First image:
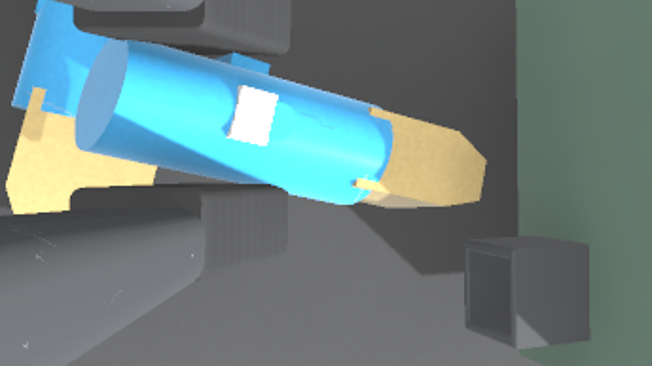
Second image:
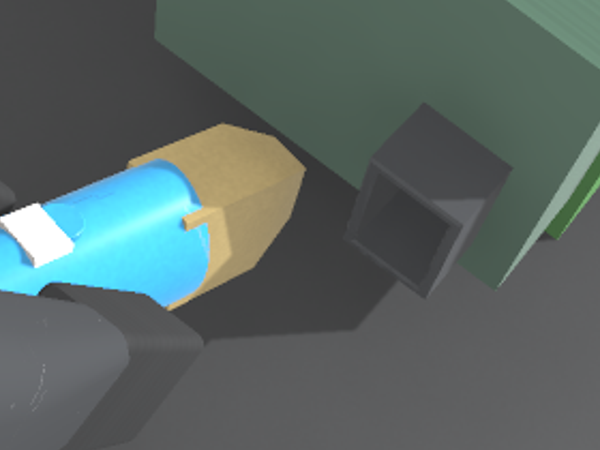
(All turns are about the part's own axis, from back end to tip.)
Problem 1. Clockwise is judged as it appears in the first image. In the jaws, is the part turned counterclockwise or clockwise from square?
Counterclockwise
